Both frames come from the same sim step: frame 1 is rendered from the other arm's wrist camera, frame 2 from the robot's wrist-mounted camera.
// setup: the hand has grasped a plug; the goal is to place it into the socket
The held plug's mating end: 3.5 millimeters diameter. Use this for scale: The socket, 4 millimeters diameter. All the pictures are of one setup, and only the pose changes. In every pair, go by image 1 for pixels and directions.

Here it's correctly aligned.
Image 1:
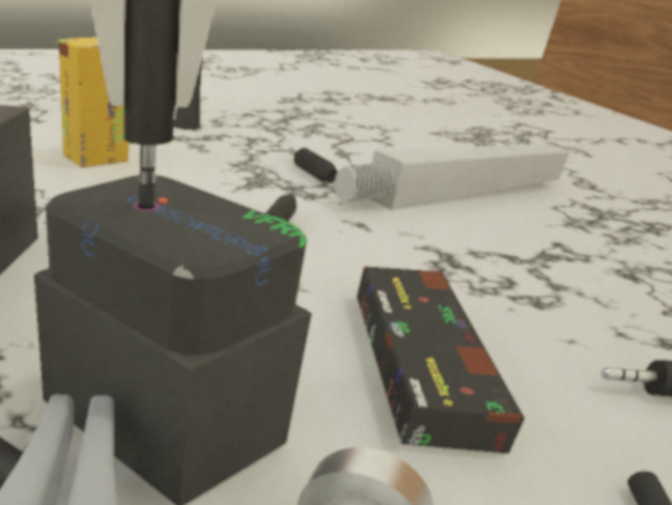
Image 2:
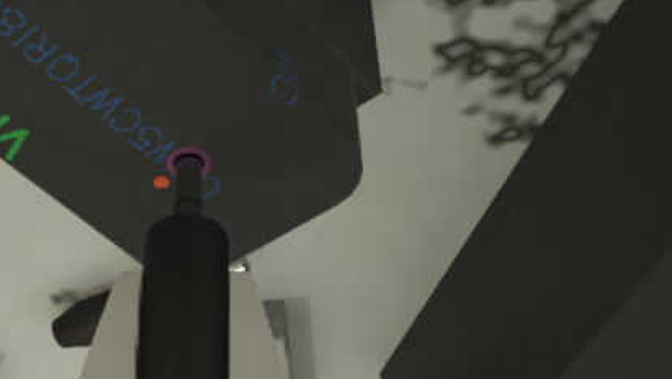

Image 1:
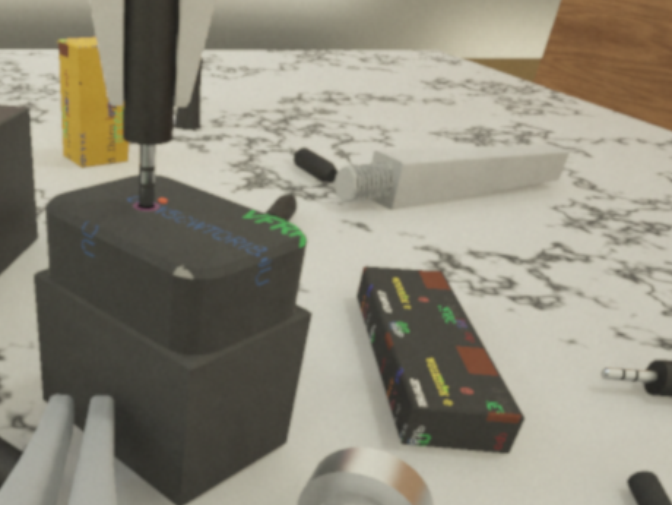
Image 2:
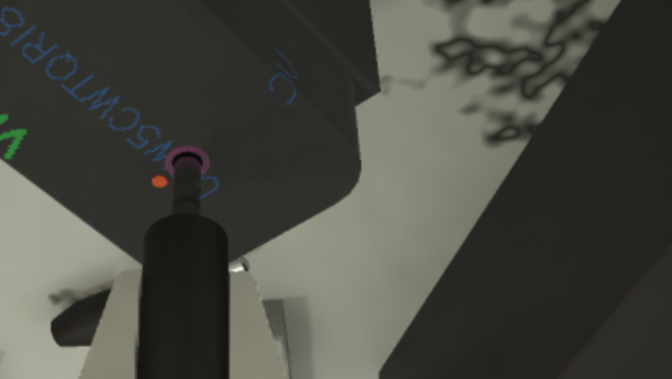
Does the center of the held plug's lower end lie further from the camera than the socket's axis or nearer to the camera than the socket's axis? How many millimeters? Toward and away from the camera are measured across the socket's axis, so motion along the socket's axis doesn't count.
0 mm

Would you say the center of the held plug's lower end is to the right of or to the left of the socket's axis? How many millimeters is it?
0 mm

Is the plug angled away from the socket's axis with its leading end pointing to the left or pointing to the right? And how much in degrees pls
0 degrees

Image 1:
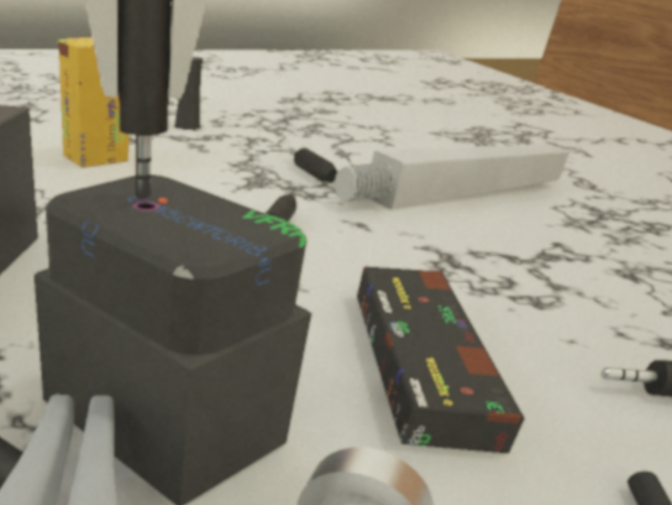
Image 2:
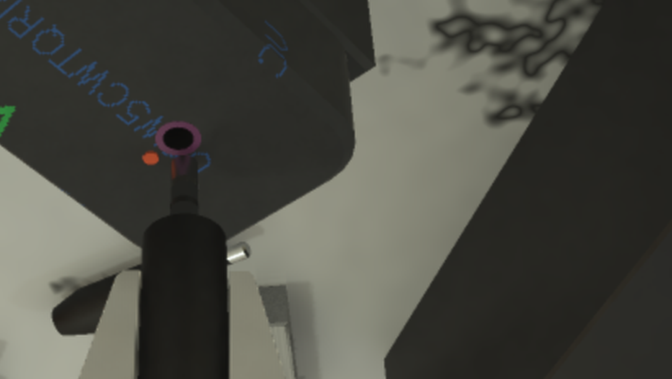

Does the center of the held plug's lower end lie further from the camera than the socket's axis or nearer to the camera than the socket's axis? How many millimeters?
further, 3 mm

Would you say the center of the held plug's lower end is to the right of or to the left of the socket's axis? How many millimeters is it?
left, 1 mm

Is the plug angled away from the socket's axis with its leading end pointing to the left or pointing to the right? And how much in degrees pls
right, 1 degree

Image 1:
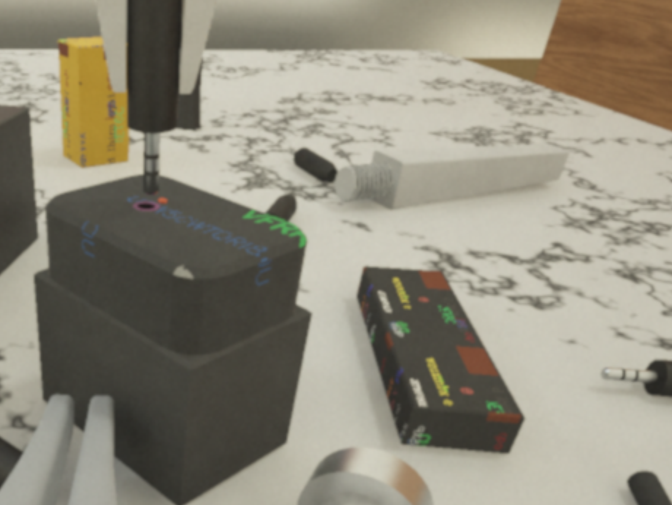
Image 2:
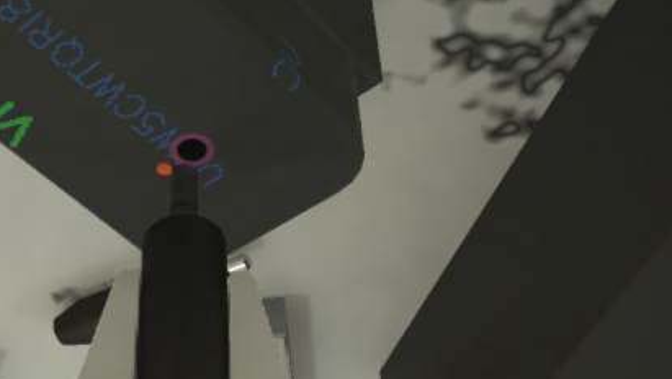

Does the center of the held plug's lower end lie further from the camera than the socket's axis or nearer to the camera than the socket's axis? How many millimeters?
further, 1 mm

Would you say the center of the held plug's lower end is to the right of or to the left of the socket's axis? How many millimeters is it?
right, 1 mm

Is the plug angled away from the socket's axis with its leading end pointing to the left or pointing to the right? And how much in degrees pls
right, 1 degree

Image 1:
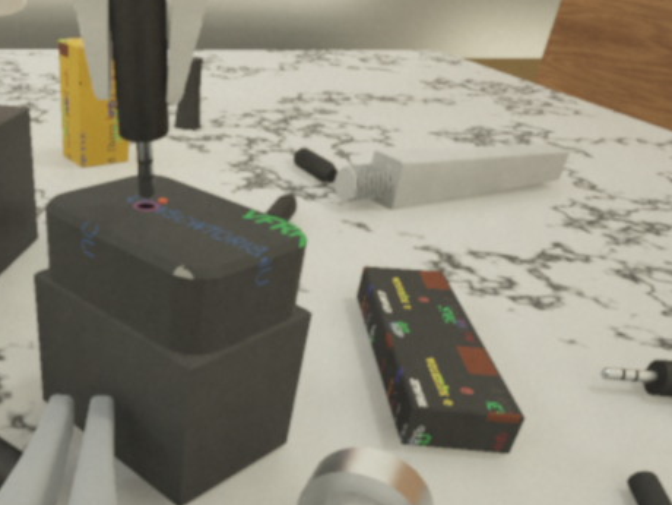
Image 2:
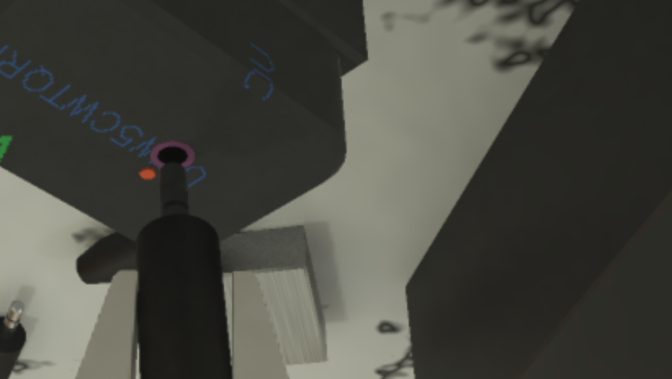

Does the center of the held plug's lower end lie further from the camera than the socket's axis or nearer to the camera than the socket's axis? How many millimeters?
0 mm

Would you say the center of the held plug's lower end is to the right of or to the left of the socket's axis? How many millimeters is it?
0 mm

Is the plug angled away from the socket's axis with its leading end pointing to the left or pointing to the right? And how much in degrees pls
right, 4 degrees
